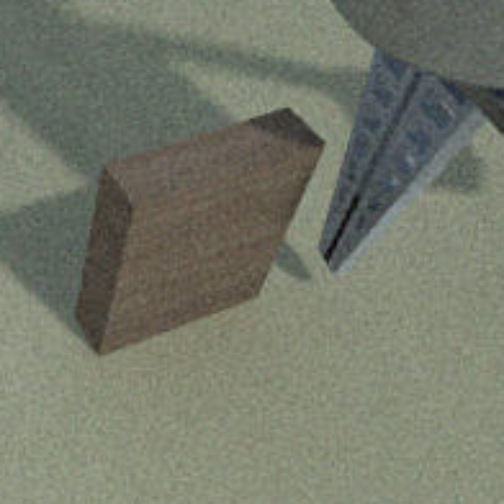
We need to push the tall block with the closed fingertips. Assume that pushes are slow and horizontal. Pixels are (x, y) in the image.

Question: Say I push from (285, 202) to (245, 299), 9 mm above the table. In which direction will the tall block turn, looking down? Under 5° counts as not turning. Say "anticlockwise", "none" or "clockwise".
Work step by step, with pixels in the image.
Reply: In the image, it goes mostly down.
The center of mass is at (188, 238). Projected to the push's height, it's at (171, 291).
The push's line passes right of the center of mass.
Pushing down, right of the center of mass, turns it clockwise.
Answer: clockwise
